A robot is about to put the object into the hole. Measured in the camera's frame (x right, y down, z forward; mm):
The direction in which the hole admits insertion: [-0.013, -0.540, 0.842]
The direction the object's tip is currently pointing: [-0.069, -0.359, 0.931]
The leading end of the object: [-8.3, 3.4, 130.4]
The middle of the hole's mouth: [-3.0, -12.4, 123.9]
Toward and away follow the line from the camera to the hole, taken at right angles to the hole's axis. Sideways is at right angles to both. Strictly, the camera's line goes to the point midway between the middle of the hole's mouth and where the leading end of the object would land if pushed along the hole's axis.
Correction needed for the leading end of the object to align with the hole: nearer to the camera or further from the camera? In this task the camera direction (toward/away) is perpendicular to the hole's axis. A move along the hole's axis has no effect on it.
Nearer
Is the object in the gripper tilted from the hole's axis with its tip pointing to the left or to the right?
Left
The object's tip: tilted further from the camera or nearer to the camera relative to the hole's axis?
Further
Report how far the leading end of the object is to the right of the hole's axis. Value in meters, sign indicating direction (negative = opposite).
-0.0042
